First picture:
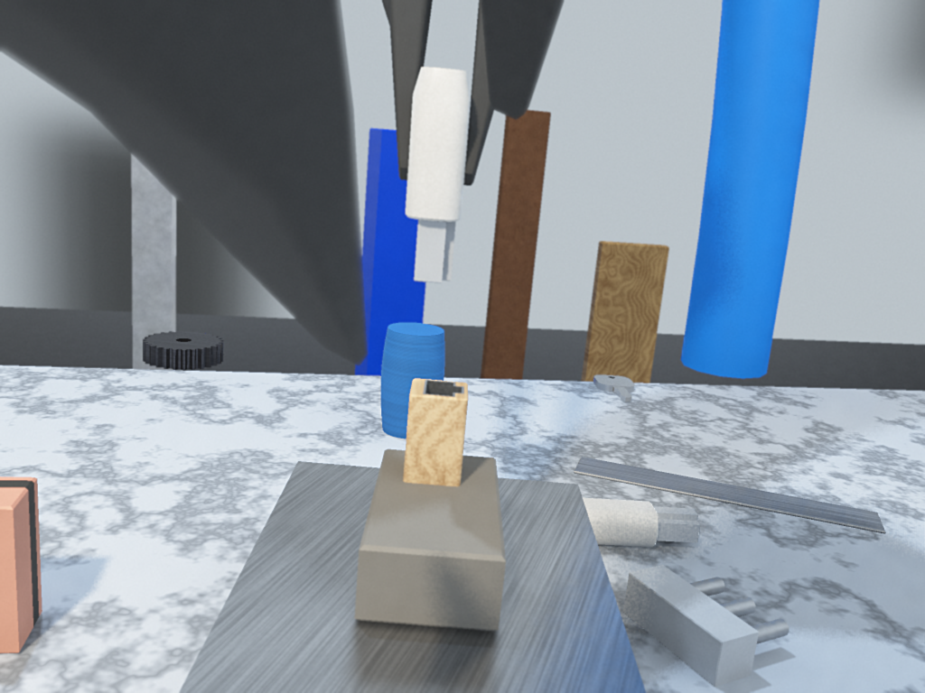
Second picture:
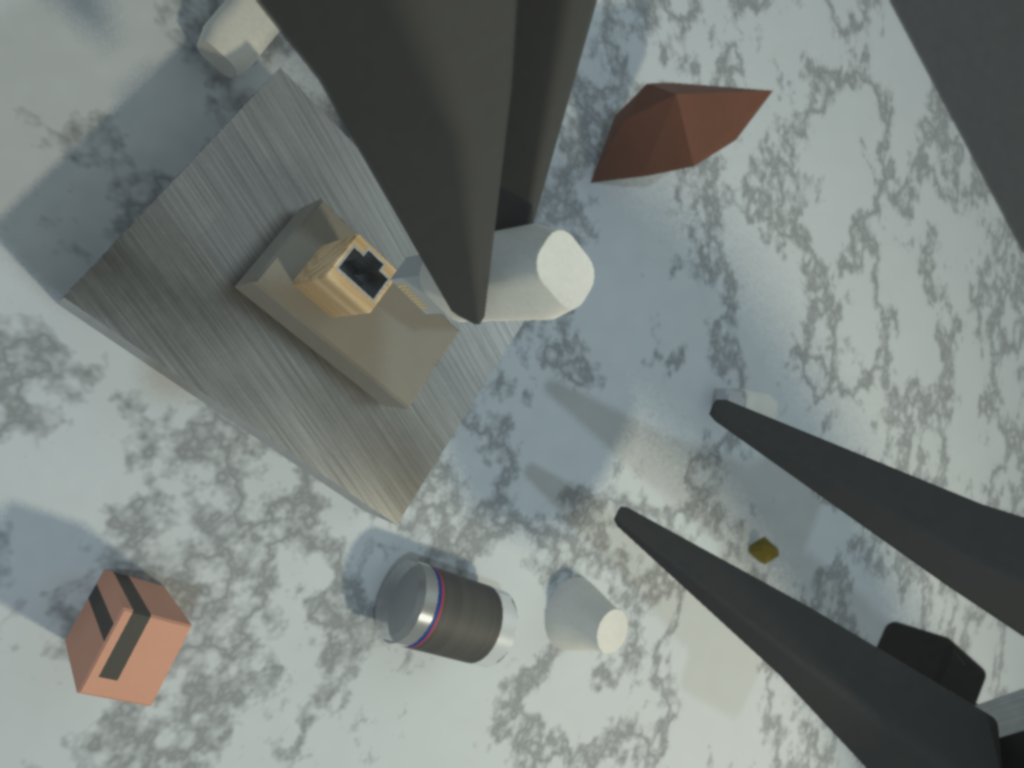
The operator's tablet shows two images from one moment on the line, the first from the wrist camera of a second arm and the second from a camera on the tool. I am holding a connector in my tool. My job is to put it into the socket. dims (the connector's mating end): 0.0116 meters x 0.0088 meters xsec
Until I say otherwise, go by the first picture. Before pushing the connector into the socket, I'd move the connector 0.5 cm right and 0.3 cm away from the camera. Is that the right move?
Yes. It's already straight, so go ahead.
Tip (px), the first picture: (428, 277)
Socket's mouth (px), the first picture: (439, 388)
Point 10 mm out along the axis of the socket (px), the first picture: (442, 350)
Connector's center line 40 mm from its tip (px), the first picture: (441, 109)
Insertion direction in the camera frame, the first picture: [-0.09, 0.97, 0.24]
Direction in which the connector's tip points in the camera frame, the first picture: [-0.08, 0.96, 0.27]
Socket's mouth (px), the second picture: (363, 273)
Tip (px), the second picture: (415, 285)
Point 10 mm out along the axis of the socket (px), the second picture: (381, 269)
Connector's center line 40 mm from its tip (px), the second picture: (532, 273)
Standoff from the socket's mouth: 2.9 cm
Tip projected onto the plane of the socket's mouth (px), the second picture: (360, 294)
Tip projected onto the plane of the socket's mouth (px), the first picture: (420, 389)

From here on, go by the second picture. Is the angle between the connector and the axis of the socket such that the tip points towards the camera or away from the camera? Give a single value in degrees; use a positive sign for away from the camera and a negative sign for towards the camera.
-1

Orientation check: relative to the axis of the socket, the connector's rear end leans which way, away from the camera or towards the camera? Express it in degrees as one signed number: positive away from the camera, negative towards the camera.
1
